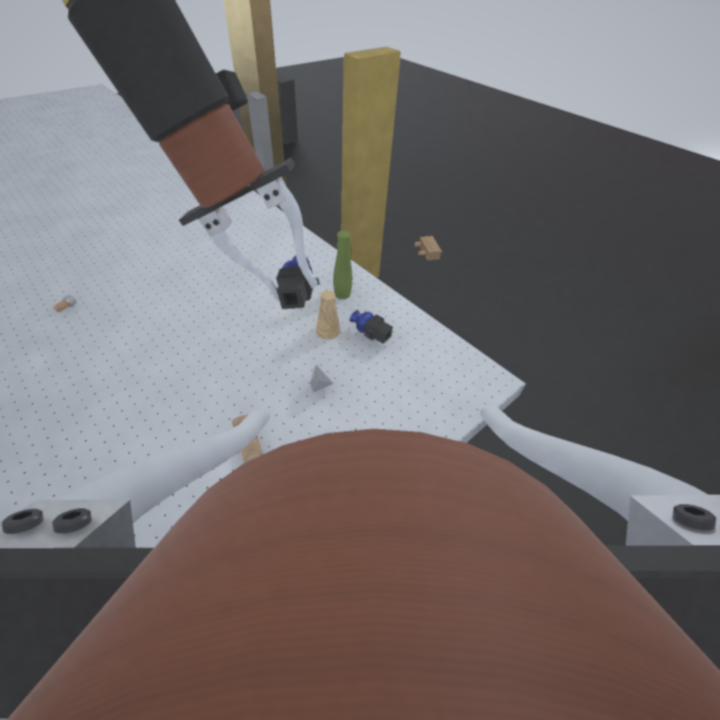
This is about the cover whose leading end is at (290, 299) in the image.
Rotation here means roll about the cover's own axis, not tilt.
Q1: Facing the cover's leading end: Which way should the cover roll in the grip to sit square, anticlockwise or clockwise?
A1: Anticlockwise
